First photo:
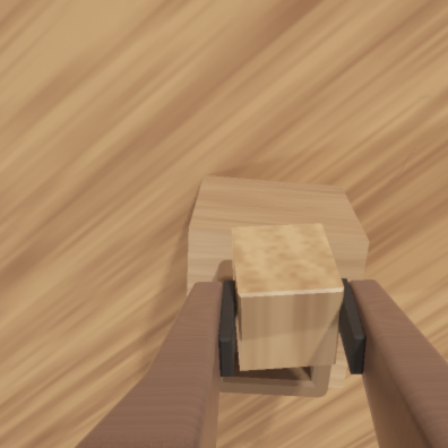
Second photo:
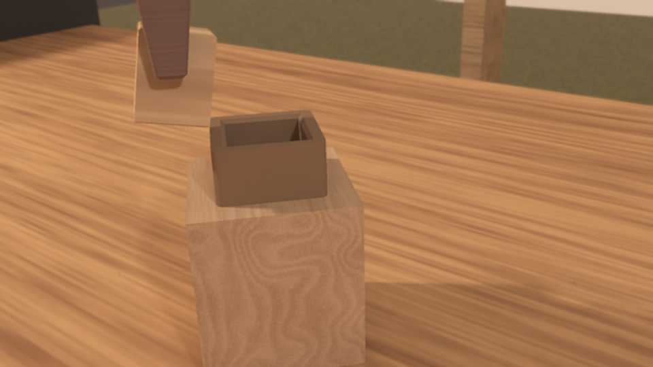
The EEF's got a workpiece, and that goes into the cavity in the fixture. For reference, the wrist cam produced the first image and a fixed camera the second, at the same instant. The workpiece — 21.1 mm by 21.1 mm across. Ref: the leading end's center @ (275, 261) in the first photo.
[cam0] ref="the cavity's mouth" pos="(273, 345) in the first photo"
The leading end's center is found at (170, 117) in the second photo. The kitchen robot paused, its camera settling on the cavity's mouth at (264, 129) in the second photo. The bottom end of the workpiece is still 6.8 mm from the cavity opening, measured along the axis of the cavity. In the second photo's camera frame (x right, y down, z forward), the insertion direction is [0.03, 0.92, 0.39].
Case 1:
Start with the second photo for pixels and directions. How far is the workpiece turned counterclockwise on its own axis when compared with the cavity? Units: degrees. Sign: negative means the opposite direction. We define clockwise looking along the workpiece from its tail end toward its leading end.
+5
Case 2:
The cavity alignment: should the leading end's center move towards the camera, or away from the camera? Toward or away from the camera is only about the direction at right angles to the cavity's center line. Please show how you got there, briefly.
The second photo: leading end at (170, 117), cavity at (264, 129)
The first photo: leading end at (275, 261), cavity at (273, 345)
Let g be the gap along the axis, d the offset away from the second photo's camera, and s the offset to the right in the second photo
s ≈ -28.0 mm
In the second photo it looks 5.1 mm out along the axis: 0.95 g + 0.32 d + 0.02 s = 5.1
In the first photo it looks 1.8 mm across the axis (right is positive): 0.99 d - 0.15 s = 1.8
Solving: g = 6.8 mm, d = -2.4 mm
Final answer: Away
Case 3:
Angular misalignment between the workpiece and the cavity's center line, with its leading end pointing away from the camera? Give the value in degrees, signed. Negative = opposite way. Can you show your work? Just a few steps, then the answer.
Leading end at (170, 117)
10 mm back along its center line: (172, 84)
If it were straight, that would be at (166, 85)
The difference has a component of 0.8 px away from the camera
At about 0.86 px/mm, that's 0.8 / 0.86 = 0.9 mm
Its tail end leans asin(0.9 / 10) = 5° that way, so its leading end points towards the camera
Final answer: -5
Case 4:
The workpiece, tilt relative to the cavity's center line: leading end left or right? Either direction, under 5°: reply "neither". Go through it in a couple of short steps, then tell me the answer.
Leading end at (170, 117)
10 mm back along its center line: (172, 84)
If it were straight, that would be at (166, 85)
The difference has a component of 6.1 px right
At about 3.46 px/mm, that's 6.1 / 3.46 = 1.8 mm
Its tail end leans asin(1.8 / 10) = 10° that way, so its leading end points left
Final answer: Left
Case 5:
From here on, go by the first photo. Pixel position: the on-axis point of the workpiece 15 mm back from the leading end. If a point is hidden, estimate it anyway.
(283, 299)
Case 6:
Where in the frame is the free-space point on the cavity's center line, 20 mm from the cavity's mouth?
(276, 388)
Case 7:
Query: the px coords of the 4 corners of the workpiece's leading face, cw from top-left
(233, 228), (318, 224), (313, 292), (235, 296)
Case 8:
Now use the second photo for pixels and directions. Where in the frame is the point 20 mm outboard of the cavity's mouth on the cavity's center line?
(260, 66)
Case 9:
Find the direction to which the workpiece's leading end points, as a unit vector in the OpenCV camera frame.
[-0.13, 0.95, 0.28]
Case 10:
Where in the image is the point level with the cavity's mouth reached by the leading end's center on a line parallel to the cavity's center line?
(173, 139)
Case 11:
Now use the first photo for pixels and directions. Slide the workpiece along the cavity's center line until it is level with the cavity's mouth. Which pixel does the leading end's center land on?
(274, 251)
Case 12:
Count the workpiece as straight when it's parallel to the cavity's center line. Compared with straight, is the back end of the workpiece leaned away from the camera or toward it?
Away from the camera
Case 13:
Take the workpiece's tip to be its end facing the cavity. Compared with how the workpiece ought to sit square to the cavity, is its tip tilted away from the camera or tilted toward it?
Toward it
